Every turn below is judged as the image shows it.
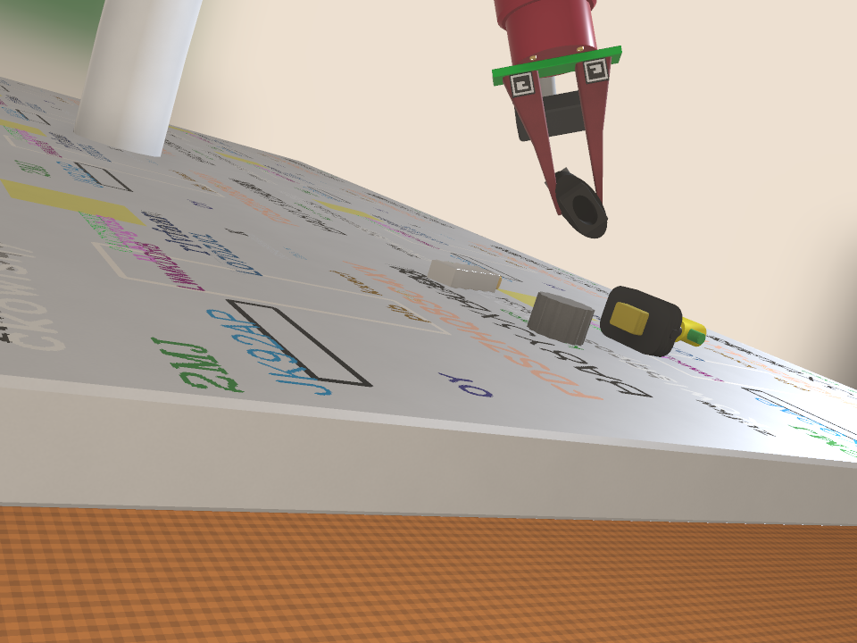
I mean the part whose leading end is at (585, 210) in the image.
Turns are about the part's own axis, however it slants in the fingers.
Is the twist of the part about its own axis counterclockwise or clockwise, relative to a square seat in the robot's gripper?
counterclockwise
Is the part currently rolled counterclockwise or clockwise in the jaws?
counterclockwise
